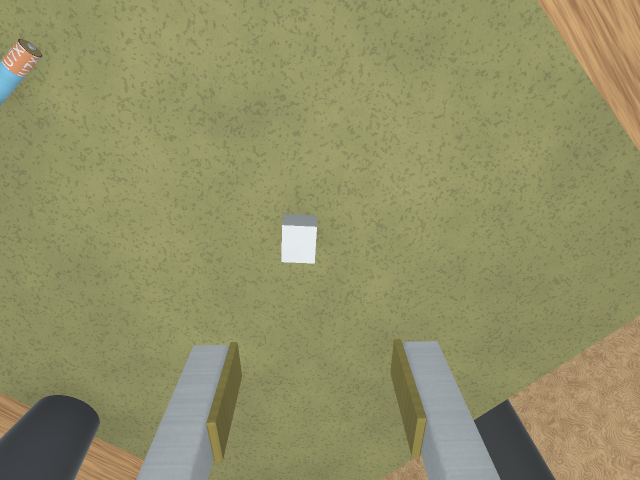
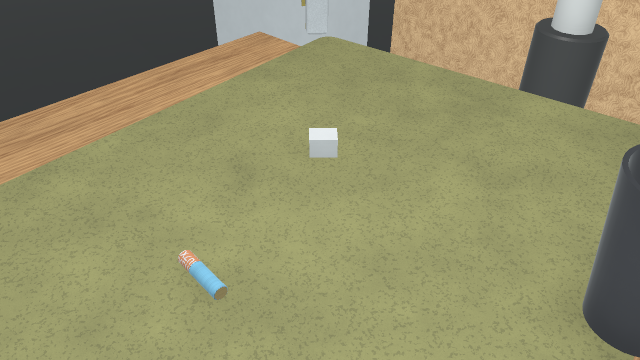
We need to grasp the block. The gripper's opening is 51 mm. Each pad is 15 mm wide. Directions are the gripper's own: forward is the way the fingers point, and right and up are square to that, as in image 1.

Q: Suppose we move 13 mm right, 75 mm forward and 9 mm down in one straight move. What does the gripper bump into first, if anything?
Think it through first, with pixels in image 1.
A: Path of the gripper's tip: [316, 357] to [339, 266]
Height above the table: 119 mm to 43 mm
Nothing is in the way.
Answer: Nothing
